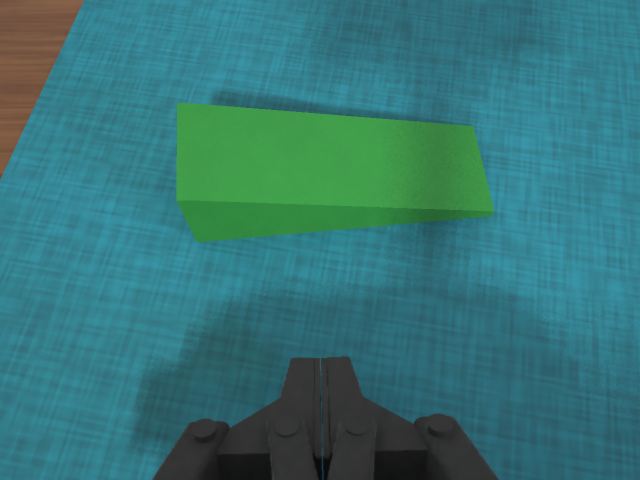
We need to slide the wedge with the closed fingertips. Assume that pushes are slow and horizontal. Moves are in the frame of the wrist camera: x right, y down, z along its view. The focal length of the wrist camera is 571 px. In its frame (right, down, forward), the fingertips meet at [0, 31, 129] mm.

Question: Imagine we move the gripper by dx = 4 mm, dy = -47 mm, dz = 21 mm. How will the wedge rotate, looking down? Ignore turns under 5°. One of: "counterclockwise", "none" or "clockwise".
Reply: counterclockwise
